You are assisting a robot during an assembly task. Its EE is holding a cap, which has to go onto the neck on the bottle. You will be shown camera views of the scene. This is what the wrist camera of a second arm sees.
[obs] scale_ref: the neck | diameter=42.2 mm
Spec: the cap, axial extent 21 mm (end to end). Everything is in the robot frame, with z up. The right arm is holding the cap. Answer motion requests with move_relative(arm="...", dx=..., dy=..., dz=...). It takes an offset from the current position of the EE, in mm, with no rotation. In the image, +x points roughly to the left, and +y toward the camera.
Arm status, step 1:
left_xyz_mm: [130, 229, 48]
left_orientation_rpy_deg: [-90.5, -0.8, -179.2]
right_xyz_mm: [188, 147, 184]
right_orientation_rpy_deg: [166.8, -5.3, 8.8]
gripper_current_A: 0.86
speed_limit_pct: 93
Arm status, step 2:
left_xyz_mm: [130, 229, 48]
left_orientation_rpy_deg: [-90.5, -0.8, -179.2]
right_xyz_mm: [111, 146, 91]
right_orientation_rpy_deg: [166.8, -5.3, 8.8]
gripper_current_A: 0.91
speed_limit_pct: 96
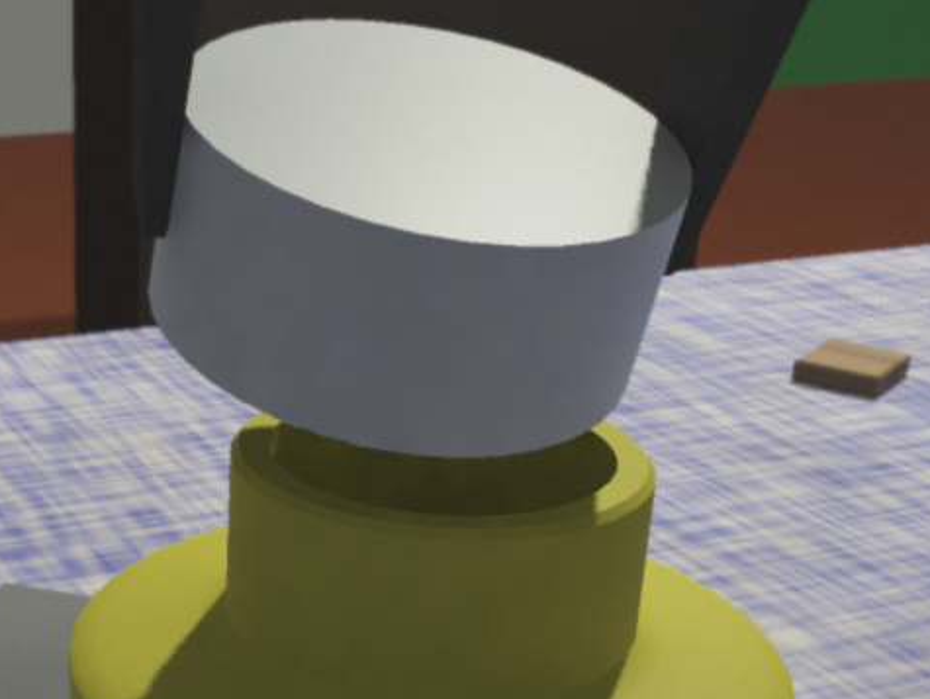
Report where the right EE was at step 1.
[188, 147, 184]
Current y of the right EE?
146 mm
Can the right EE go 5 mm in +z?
move_relative(arm="right", dx=0, dy=0, dz=5)
